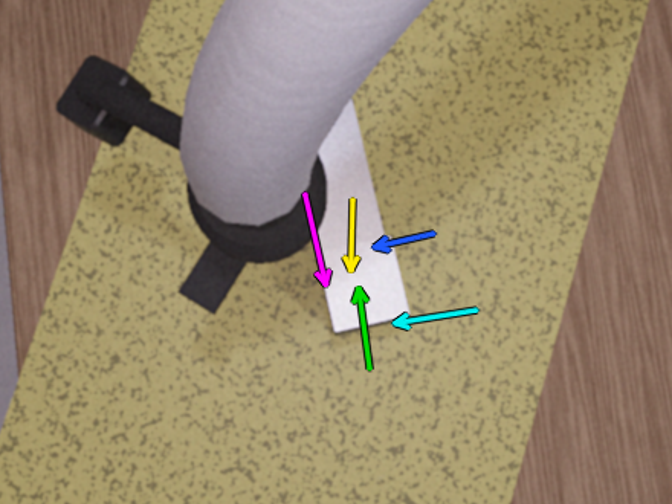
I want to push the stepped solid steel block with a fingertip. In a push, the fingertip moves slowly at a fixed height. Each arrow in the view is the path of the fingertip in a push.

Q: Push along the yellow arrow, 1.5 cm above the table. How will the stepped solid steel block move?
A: It slides along with almost no turn.

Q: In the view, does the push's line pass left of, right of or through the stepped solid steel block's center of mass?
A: Through it

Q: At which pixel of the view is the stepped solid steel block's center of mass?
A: [352, 250]

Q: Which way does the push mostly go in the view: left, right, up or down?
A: down

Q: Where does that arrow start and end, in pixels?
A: From [352, 199] to [350, 270]
